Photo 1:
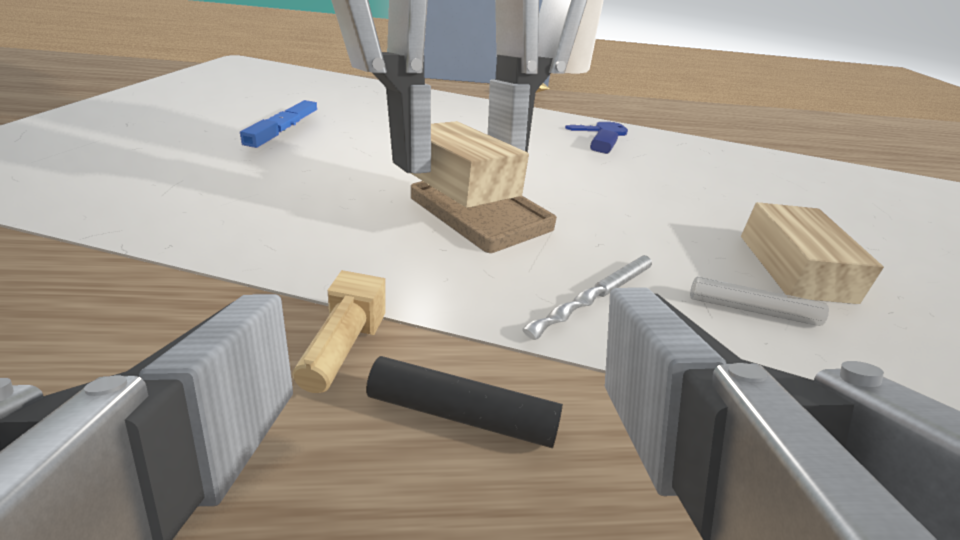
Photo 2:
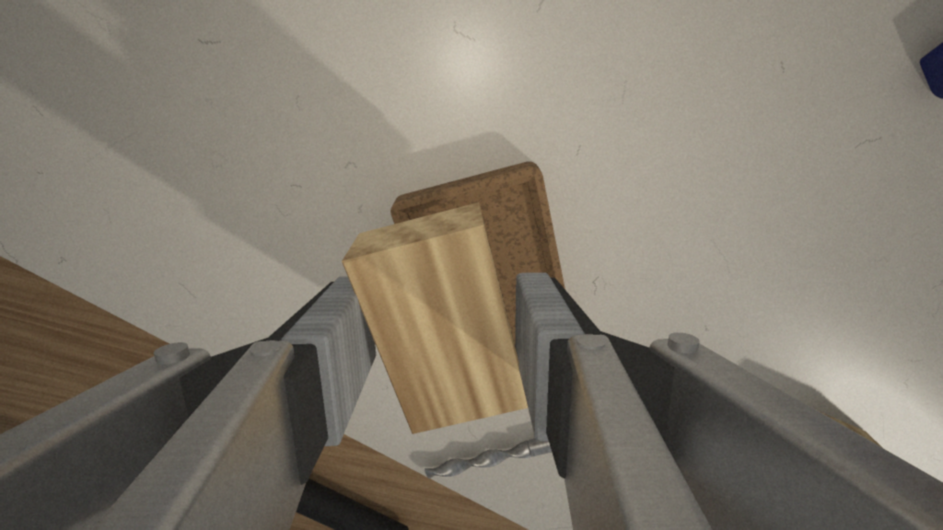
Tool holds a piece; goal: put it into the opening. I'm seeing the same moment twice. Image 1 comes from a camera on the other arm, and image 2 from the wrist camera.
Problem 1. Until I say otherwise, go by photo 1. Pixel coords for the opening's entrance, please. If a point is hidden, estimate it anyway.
(482, 199)
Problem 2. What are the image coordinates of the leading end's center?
(459, 181)
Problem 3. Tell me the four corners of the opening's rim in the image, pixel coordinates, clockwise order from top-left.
(419, 185), (474, 172), (547, 215), (491, 234)
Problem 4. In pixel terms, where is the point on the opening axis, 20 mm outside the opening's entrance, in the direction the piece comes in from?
(486, 161)
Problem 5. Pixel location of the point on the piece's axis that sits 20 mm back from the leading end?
(463, 139)
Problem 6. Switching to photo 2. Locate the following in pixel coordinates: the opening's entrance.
(490, 282)
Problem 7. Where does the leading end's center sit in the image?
(445, 302)
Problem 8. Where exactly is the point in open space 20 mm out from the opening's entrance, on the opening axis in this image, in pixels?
(492, 318)
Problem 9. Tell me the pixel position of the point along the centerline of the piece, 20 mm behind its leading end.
(444, 341)
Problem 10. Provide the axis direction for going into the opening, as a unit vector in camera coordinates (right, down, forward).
[0.00, -0.44, 0.90]
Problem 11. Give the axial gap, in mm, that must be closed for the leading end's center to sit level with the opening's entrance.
11.2 mm
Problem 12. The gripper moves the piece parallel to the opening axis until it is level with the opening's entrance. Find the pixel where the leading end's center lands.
(447, 283)
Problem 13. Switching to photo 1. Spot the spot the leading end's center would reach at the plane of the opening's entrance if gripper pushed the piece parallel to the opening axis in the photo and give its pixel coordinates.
(457, 203)
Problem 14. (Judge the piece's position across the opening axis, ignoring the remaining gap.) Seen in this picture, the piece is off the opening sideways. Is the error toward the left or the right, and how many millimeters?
Toward the left, 11.7 mm
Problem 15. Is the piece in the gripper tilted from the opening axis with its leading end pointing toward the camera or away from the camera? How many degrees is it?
toward, 4°
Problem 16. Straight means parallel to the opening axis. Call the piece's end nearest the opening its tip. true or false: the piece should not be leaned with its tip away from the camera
false
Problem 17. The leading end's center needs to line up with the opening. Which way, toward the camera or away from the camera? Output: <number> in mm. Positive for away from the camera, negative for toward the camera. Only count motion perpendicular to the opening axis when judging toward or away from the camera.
6.1
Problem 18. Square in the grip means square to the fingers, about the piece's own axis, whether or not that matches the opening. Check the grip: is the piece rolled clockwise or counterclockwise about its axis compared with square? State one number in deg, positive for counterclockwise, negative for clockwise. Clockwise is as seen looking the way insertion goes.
13
